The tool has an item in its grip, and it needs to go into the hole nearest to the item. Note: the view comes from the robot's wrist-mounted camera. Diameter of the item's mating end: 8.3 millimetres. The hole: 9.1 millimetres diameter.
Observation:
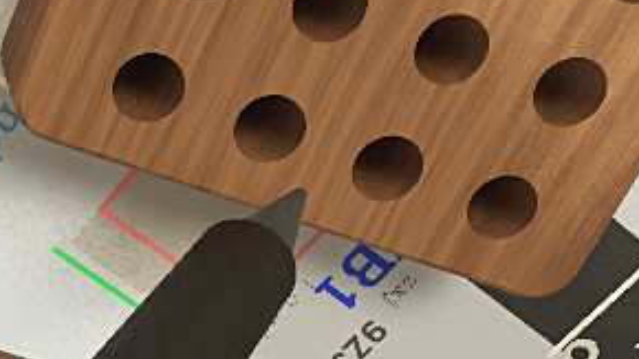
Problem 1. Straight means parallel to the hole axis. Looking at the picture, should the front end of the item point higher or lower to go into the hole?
lower
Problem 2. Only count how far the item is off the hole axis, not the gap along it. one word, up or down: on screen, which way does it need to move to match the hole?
up
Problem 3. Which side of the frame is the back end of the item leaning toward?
Left
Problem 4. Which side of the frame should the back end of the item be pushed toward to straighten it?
Right
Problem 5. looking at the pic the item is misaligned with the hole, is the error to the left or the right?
to the right
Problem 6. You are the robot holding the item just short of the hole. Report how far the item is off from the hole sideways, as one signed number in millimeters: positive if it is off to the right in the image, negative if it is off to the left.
+1.7 mm
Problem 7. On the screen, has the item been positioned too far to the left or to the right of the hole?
It has been positioned too far to the right.
